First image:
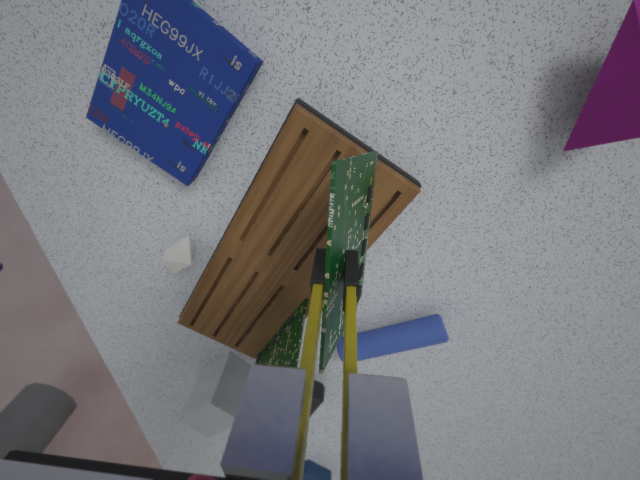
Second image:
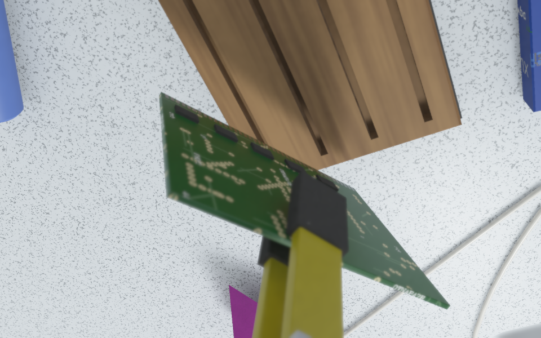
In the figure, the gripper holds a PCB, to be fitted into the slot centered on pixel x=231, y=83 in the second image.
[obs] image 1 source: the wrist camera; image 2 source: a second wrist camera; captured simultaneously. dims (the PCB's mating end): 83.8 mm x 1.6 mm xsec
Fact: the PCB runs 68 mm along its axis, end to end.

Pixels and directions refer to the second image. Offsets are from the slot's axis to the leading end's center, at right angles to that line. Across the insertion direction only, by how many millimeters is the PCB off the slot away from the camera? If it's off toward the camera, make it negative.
+10.8 mm

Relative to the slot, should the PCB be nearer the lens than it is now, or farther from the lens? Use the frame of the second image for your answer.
Nearer

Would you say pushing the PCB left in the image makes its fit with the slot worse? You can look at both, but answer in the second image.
No

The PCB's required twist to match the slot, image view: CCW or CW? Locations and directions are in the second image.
CW

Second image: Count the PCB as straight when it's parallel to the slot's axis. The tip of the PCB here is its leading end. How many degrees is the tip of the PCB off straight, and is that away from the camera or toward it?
13°, away from the camera

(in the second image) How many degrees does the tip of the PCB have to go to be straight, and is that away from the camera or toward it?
13°, toward the camera

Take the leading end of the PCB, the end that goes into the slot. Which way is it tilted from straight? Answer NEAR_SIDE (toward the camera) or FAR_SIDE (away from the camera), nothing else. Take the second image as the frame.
FAR_SIDE

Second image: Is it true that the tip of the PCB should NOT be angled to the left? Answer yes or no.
yes

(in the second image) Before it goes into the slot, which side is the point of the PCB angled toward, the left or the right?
It's angled toward the left.
